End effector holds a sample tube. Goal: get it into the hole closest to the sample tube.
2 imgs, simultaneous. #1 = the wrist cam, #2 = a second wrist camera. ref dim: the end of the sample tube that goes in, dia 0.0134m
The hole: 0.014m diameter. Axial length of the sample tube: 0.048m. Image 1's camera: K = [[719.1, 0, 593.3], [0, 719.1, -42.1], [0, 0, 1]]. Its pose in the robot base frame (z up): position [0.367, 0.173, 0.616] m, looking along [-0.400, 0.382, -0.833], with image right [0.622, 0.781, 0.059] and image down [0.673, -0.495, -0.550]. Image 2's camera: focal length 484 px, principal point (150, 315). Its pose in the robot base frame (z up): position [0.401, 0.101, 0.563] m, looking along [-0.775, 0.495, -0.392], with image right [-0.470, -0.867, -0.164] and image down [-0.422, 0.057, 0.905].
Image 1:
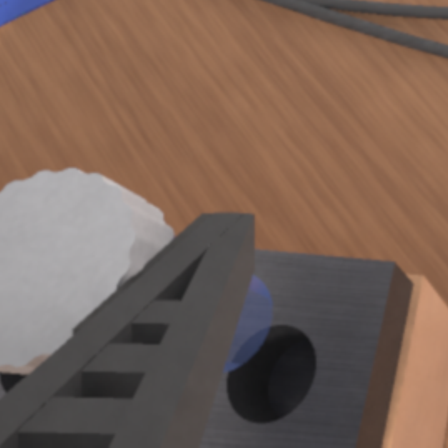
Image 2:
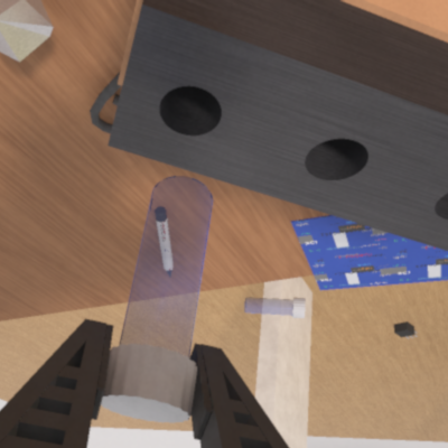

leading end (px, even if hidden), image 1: (226, 321)
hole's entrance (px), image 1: (271, 372)
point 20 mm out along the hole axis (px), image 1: (226, 362)
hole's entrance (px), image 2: (190, 112)
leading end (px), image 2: (182, 194)
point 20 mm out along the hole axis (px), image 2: (177, 184)
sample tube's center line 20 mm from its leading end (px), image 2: (168, 273)
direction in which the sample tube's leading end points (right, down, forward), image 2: [0.17, -0.90, 0.41]
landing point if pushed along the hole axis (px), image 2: (193, 131)
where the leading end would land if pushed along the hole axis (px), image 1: (266, 336)
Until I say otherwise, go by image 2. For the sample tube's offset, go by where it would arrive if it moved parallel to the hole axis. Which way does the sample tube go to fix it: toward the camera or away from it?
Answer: Toward the camera, 5.5 mm.
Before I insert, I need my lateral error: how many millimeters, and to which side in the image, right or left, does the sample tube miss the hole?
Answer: 1.5 mm, right
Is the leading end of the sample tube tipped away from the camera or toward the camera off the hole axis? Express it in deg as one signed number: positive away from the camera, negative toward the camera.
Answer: 1
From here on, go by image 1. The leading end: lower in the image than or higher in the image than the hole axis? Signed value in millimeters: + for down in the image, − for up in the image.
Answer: -4.6
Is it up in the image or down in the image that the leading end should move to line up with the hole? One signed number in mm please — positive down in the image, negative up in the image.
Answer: 4.6
